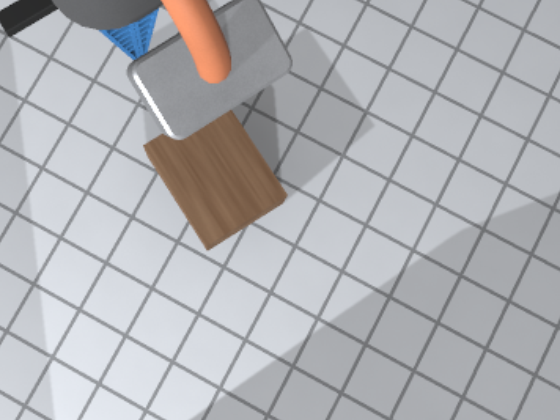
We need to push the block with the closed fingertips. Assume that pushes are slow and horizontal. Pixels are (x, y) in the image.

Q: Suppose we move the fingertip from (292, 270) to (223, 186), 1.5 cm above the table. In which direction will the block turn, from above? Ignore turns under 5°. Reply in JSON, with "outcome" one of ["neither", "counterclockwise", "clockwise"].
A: {"outcome": "neither"}

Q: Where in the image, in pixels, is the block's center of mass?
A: (214, 175)

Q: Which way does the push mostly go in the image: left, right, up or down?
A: up
